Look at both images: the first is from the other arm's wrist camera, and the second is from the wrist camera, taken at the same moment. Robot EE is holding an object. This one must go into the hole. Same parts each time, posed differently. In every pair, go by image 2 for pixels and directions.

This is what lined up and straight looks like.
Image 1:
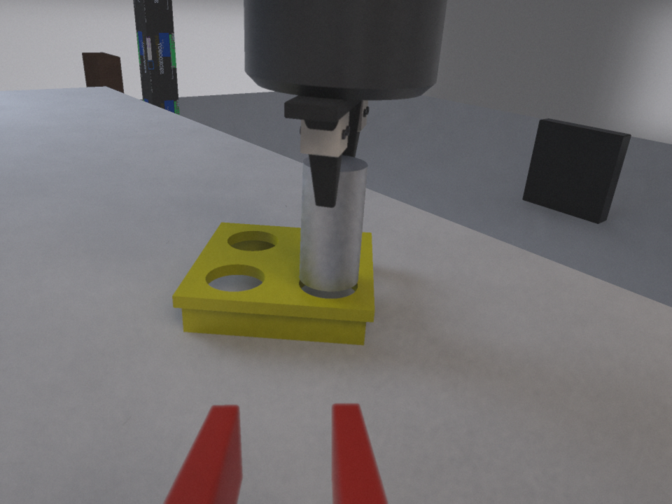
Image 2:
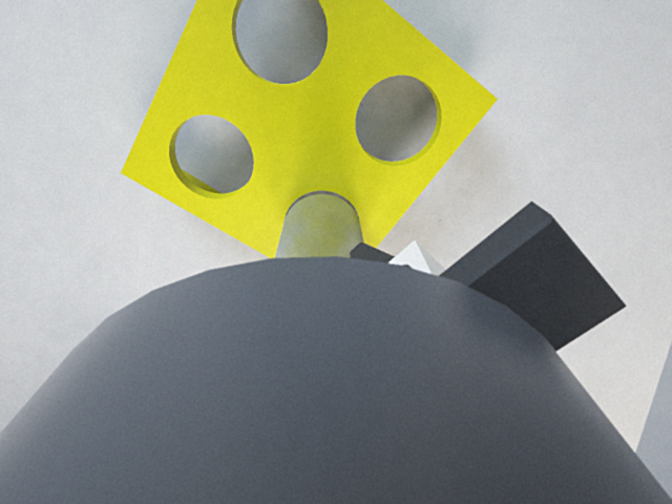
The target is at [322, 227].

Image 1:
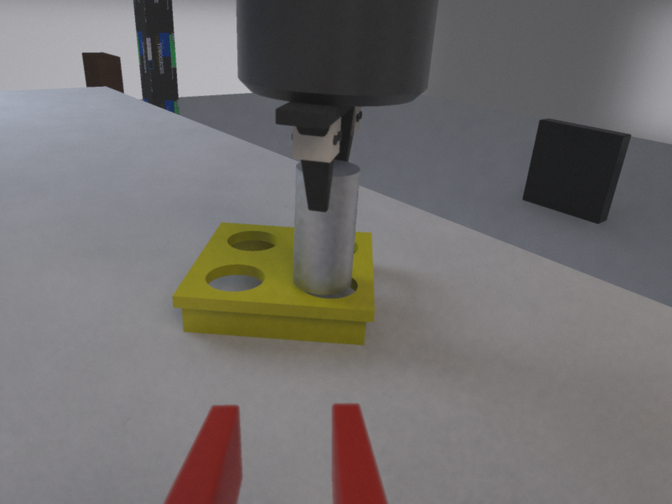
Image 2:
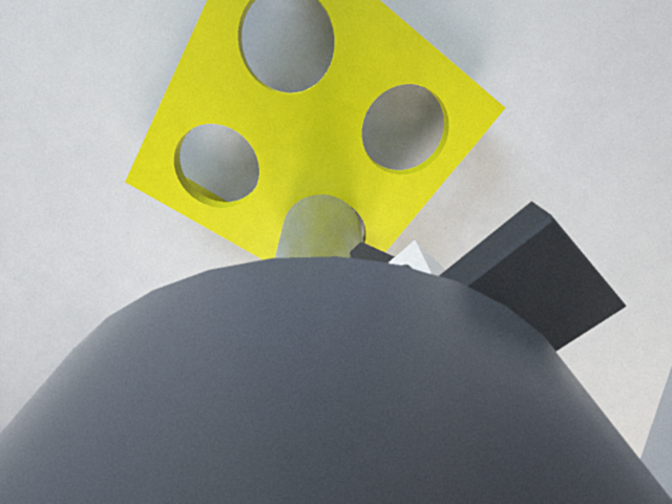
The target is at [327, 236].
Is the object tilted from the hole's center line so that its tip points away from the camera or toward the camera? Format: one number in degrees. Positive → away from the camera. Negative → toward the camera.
0
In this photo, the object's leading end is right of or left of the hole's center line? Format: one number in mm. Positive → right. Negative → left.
-2
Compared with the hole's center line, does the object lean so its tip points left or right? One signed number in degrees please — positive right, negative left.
0
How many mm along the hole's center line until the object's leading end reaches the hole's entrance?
1 mm

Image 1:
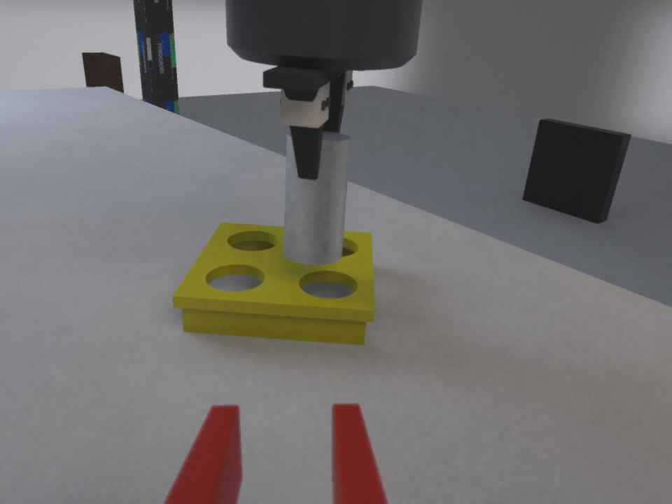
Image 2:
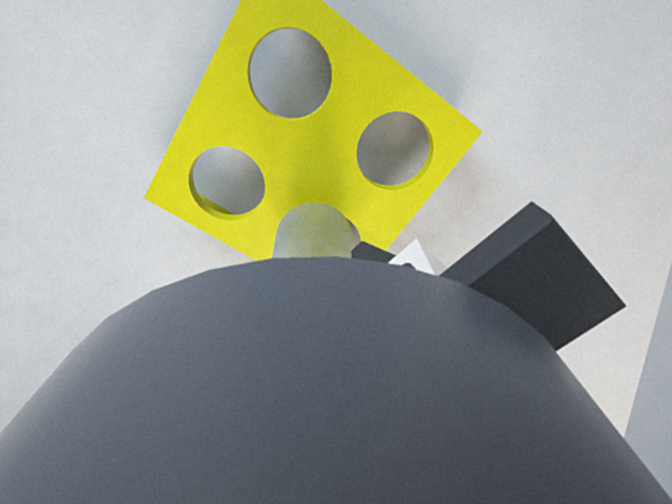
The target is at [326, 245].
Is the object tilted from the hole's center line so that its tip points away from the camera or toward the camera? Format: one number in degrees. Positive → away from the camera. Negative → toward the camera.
3
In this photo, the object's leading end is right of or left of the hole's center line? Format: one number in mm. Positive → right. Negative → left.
-5
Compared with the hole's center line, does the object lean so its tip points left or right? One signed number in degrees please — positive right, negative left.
-2
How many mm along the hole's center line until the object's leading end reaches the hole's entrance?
15 mm

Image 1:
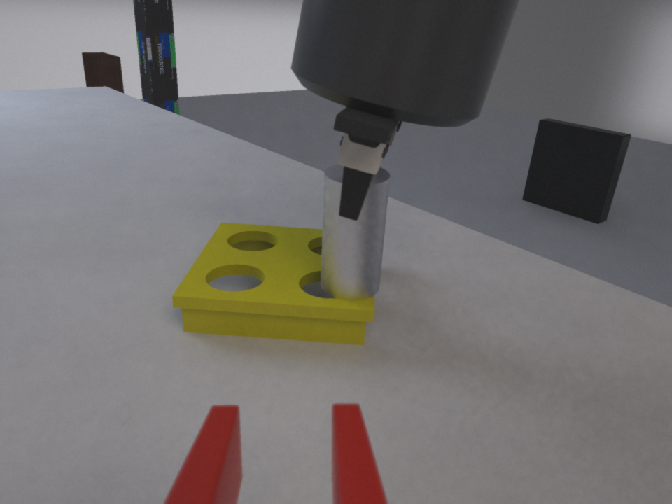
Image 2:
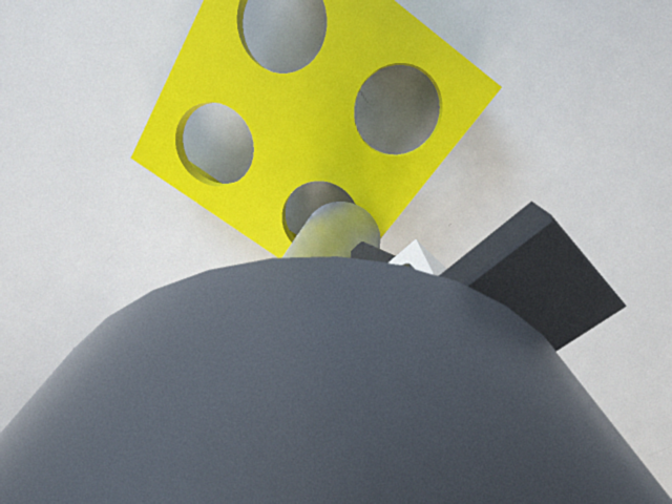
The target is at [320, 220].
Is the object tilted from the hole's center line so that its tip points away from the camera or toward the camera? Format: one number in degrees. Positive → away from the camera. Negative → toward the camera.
-3
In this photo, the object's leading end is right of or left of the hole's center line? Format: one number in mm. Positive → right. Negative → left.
11
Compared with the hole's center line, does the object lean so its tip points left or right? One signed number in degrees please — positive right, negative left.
2
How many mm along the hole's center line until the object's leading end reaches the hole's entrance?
1 mm

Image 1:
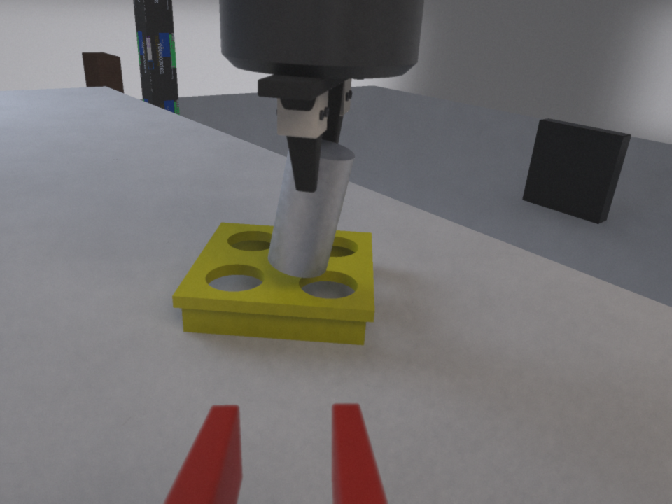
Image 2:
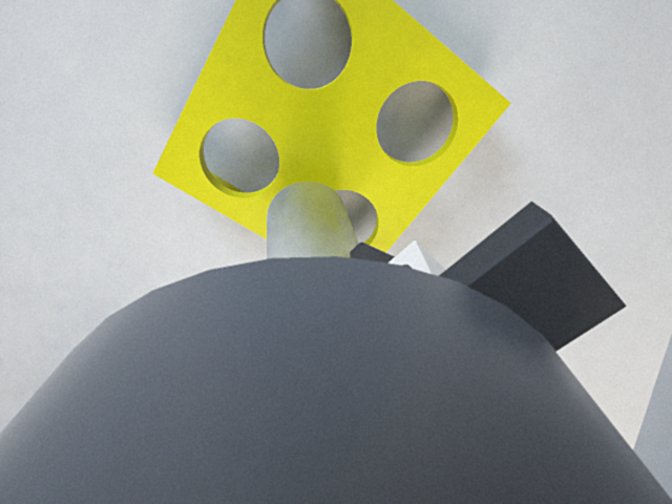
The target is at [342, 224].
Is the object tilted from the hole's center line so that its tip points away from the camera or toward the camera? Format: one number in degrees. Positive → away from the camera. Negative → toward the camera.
-7
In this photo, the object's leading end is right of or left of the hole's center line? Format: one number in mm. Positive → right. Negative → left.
-14
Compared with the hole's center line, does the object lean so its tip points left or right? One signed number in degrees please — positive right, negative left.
-7
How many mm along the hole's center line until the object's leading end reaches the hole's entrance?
12 mm

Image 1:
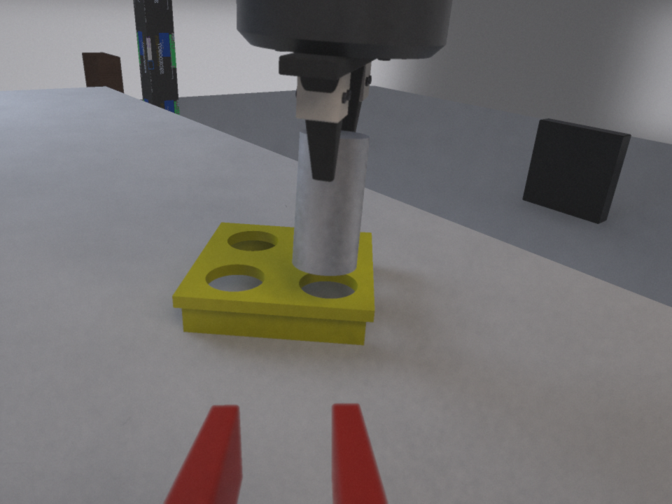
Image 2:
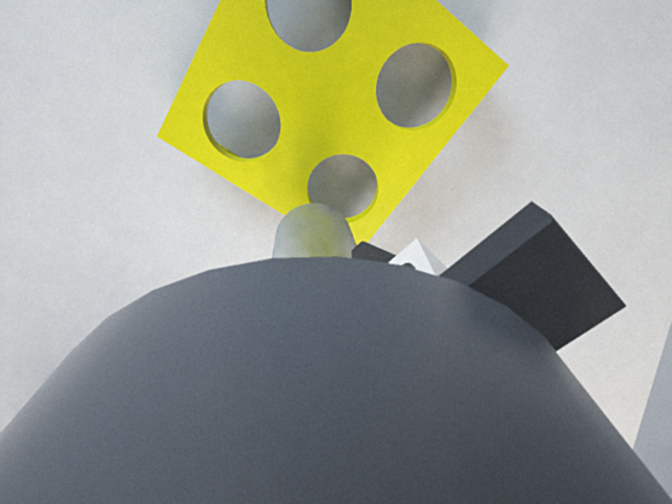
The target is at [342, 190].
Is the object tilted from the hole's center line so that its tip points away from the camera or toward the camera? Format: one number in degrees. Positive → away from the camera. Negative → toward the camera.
4
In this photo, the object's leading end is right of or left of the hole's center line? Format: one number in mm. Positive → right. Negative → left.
-12
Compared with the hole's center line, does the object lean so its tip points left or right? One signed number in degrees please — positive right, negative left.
-4
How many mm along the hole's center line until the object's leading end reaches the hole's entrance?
21 mm
